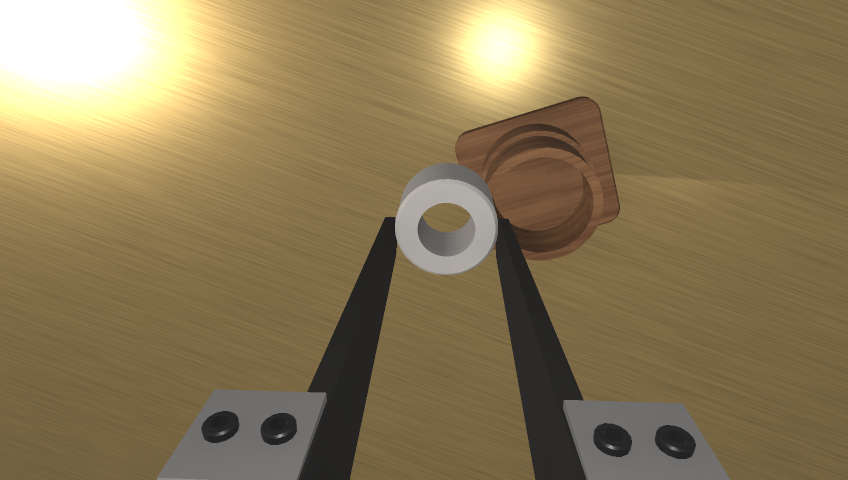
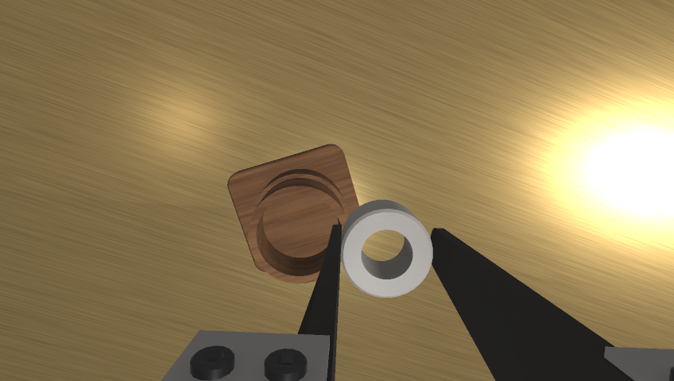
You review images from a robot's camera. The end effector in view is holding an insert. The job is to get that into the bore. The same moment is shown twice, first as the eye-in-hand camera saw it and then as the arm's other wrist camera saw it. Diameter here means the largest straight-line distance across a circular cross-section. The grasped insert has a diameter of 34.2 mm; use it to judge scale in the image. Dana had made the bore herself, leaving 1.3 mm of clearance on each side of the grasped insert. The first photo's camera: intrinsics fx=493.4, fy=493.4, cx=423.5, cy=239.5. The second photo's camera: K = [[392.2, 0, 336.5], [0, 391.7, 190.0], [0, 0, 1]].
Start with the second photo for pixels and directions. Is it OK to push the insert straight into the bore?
No. Tilt the insert's back end 5° to the right and 3° further from the camera, pivoting on its leading end. Move the insert 33.6 mm to the left and 9.2 mm nearer to the camera. Then guide it straight in.
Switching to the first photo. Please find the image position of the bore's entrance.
(541,206)
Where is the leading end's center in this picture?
(446,208)
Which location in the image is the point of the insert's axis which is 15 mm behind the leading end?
(446,222)
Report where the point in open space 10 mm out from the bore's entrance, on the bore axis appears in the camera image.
(544,214)
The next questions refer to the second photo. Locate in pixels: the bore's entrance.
(299,235)
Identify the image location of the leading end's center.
(381,239)
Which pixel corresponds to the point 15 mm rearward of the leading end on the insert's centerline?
(385,249)
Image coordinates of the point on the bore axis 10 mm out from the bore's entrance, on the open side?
(298,242)
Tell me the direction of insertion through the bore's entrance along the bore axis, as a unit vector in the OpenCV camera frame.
[-0.07, -0.17, 0.98]
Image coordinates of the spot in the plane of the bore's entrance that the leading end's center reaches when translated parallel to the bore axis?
(379,235)
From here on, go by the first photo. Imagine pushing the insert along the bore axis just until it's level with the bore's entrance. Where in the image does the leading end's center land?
(448,203)
